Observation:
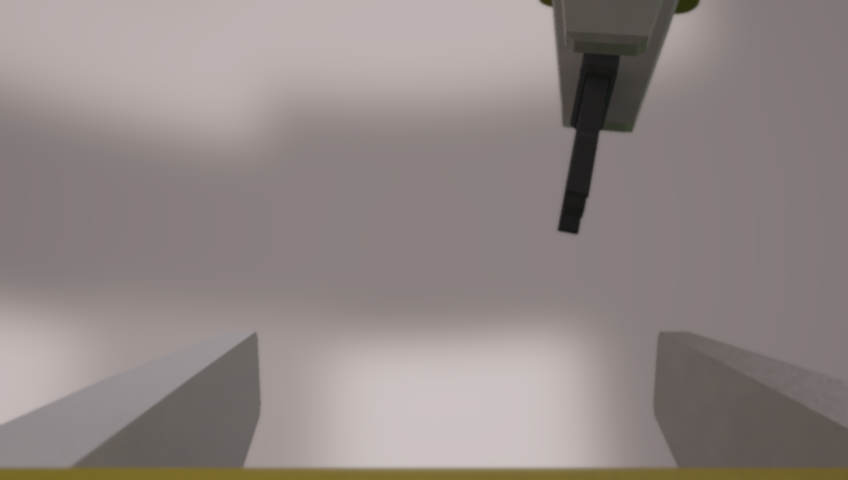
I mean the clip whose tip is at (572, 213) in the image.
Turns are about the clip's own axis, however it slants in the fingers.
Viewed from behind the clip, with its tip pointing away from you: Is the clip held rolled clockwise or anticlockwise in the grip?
anticlockwise

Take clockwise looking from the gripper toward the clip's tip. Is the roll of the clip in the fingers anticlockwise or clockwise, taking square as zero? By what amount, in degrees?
5 degrees anticlockwise

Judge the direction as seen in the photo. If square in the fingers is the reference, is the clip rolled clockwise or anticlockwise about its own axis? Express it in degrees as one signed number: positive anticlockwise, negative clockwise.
-5
